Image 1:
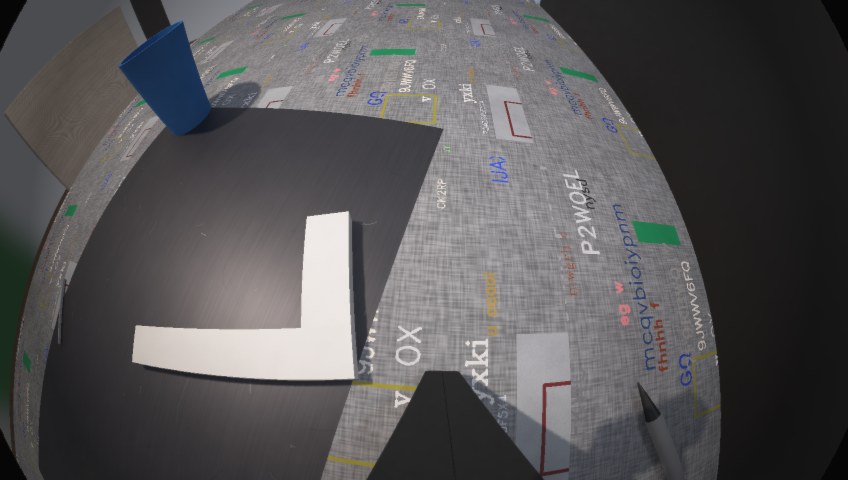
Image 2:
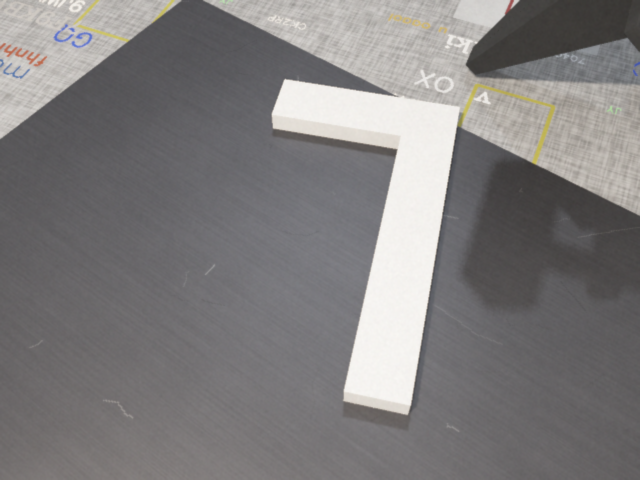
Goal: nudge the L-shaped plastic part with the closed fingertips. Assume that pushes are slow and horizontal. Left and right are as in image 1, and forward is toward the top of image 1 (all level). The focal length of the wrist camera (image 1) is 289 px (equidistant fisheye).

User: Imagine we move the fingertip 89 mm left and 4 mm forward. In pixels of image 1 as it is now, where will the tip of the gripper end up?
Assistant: (268, 356)

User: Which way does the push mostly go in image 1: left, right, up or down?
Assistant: left

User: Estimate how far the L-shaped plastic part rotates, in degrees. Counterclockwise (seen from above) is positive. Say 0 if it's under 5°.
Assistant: -11
